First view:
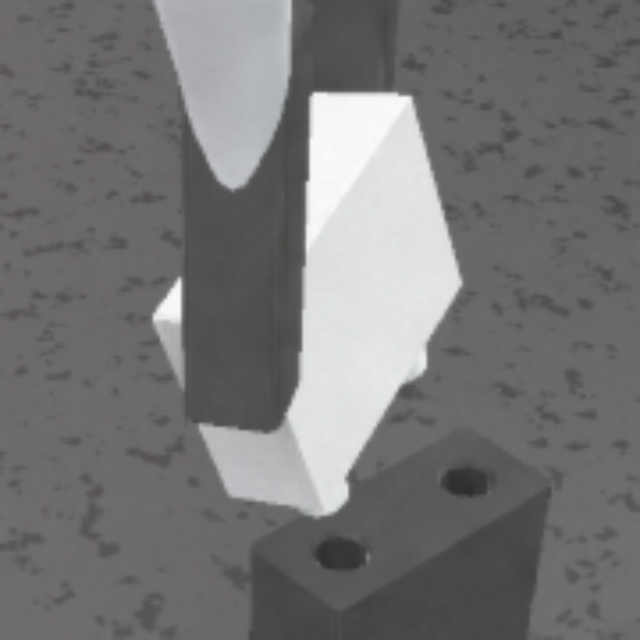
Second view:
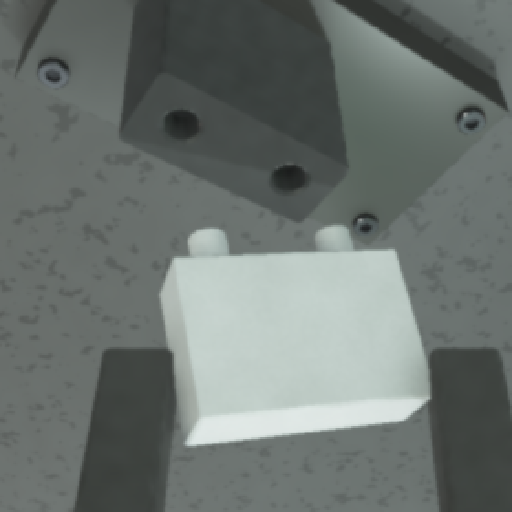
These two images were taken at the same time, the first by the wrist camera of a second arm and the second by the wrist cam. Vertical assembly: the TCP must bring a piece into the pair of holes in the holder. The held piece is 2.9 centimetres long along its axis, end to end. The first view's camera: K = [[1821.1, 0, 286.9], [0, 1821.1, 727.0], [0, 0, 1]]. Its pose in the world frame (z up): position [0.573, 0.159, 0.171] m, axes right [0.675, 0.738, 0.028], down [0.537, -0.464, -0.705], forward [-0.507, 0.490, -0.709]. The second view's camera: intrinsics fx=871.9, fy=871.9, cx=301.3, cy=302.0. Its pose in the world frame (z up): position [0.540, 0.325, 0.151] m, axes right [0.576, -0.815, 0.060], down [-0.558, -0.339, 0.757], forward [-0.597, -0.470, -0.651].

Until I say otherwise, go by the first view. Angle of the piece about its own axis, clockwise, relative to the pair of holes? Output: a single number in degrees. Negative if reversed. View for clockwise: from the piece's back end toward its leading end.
-19
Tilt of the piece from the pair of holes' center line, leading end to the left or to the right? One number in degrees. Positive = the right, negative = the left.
18
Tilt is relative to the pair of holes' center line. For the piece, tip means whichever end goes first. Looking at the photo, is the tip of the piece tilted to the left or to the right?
To the right.
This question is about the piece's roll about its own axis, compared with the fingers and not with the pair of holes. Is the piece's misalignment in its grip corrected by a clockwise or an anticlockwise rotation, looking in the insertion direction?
Anticlockwise
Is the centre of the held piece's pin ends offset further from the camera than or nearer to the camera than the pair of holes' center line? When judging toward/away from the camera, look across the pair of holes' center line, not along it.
Nearer
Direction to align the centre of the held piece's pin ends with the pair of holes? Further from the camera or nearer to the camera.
Further
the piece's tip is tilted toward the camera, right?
no
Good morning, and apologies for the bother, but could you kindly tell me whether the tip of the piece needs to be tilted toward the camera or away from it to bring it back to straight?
Toward
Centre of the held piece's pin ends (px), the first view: [365, 434]
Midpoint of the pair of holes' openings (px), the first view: [405, 513]
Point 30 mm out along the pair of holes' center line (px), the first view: [427, 273]
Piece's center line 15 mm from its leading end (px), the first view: [326, 322]
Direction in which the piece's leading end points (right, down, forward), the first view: [0.29, 0.61, 0.74]
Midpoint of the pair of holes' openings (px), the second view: [237, 154]
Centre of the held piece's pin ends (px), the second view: [270, 233]
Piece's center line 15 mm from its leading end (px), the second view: [290, 324]
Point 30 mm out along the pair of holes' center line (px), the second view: [239, 301]
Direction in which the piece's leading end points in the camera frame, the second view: [-0.21, -0.90, 0.39]
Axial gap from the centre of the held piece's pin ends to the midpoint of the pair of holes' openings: 13.0 mm
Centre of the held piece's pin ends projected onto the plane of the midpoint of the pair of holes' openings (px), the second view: [267, 175]
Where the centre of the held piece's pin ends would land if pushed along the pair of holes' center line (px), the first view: [358, 532]
